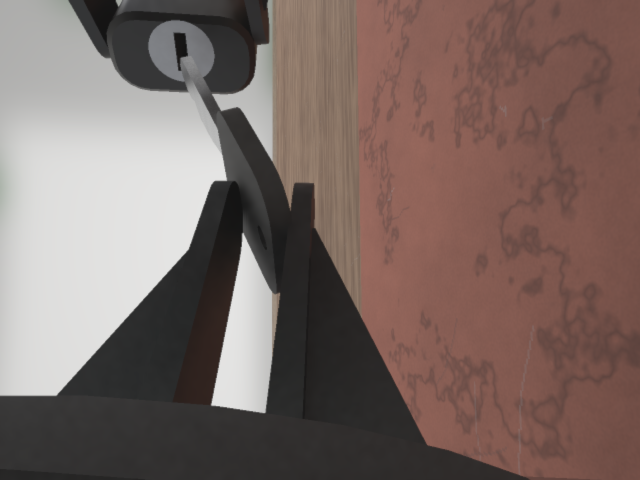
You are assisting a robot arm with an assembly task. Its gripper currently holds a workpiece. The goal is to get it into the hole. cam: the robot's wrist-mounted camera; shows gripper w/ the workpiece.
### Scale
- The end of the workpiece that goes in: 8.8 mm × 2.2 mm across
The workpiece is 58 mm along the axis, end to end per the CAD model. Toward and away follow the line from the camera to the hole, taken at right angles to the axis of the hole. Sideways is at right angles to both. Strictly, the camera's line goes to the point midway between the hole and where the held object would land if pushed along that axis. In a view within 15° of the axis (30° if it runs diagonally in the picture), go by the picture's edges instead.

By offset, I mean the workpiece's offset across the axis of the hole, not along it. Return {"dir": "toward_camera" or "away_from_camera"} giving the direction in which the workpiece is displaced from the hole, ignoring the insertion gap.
{"dir": "toward_camera"}
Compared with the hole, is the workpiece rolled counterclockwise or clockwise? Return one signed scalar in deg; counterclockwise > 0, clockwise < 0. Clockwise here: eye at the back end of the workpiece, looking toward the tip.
4.9
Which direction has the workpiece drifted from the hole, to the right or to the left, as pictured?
It has drifted to the right.
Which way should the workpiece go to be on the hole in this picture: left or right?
left
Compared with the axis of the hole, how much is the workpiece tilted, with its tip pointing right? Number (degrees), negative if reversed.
-20.3
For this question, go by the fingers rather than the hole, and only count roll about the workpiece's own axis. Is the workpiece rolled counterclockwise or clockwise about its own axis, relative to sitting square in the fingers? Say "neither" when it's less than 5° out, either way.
neither
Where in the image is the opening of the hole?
(181, 52)
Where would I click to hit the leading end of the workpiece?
(186, 69)
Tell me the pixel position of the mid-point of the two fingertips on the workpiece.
(269, 199)
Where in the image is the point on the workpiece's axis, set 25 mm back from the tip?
(220, 134)
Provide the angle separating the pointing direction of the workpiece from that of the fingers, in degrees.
26.8°
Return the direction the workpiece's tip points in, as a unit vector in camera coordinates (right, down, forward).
[-0.41, -0.69, 0.59]
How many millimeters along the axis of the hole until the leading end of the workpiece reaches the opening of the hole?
9.3 mm
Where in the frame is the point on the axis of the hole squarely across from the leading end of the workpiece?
(175, 72)
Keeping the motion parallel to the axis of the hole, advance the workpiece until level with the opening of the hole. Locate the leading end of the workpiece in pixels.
(191, 48)
